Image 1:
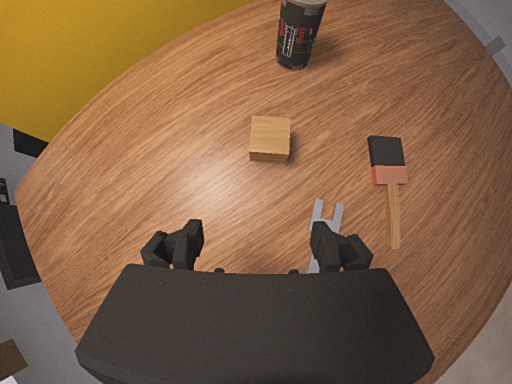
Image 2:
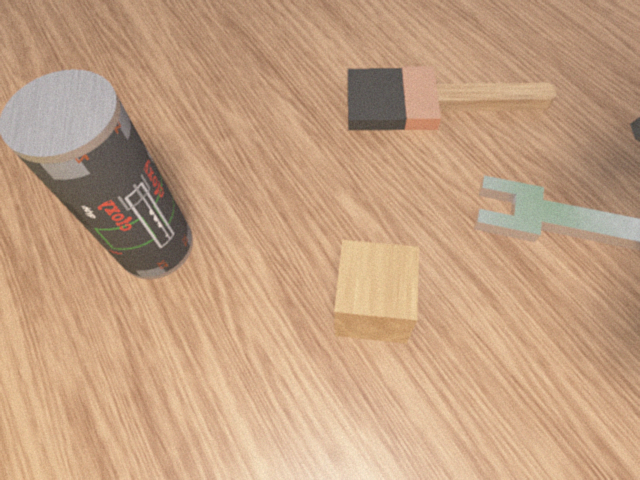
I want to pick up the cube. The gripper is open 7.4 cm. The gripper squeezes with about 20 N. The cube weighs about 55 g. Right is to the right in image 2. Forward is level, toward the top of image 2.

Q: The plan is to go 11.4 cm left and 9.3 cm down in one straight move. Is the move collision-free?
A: No
